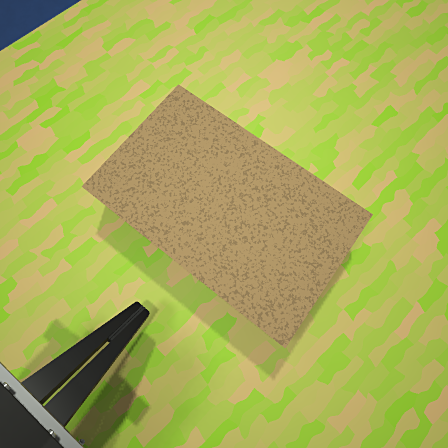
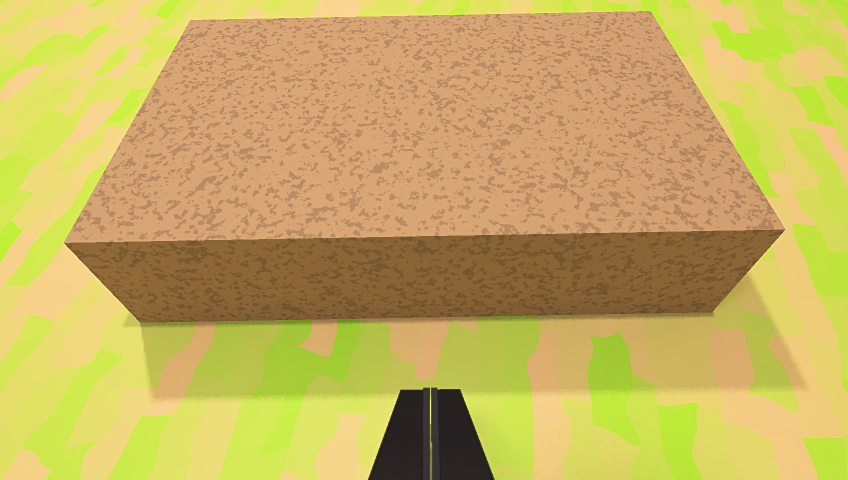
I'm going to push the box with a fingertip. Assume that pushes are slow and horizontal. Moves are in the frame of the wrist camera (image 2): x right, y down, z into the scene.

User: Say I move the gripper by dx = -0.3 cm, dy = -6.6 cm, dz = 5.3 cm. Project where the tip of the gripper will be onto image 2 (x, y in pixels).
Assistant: [420, 165]

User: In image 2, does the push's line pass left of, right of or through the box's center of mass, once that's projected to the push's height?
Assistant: Through it

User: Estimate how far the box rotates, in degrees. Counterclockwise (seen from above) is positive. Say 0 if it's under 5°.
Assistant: 0

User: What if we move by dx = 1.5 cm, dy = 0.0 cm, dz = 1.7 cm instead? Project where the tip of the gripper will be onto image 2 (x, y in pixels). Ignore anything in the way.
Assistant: [483, 380]

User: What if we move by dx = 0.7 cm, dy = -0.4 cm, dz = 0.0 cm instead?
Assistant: [459, 385]

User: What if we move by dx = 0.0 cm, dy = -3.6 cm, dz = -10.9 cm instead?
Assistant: [490, 415]
